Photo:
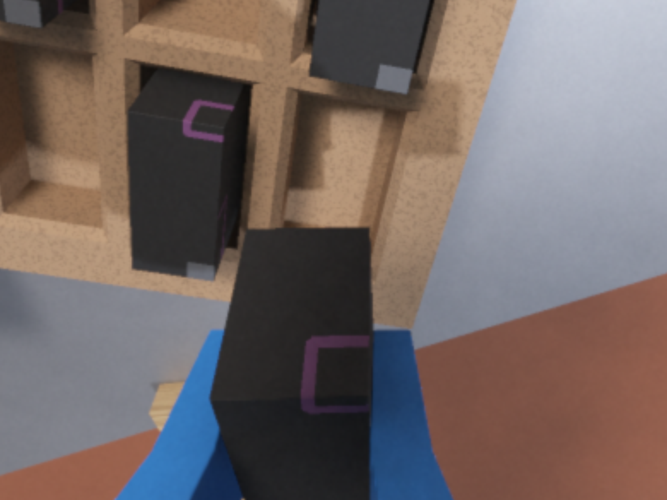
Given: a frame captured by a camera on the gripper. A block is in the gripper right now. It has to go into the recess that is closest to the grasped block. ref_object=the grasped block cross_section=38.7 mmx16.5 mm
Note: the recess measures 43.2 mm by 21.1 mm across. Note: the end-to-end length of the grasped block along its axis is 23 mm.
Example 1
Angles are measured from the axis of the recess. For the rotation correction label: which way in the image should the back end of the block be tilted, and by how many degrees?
Left, 3°
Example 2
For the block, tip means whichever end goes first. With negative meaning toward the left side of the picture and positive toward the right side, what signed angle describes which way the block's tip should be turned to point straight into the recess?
+3°
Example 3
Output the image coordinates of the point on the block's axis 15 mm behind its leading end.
(310, 411)
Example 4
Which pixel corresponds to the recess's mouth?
(335, 195)
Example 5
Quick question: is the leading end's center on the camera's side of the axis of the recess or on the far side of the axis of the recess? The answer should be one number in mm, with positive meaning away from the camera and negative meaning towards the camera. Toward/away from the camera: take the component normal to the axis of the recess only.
-5.8
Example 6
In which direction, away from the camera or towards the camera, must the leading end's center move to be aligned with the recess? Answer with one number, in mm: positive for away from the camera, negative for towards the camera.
5.8
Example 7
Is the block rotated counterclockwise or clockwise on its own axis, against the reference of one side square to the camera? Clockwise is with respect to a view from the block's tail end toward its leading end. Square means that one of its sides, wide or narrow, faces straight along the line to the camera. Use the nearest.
Counterclockwise
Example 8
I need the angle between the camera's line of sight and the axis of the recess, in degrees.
41
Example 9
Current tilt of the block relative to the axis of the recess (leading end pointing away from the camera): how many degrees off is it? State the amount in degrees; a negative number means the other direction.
-5
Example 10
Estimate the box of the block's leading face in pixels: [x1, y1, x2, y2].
[246, 225, 375, 381]
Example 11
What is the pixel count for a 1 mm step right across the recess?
4.9
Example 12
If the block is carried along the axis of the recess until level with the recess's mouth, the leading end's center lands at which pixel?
(339, 173)
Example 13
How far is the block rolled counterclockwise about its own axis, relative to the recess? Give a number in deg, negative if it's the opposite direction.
11
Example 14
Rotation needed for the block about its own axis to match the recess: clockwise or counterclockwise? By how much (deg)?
11° clockwise
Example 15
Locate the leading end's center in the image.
(318, 312)
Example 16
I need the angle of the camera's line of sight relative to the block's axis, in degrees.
56
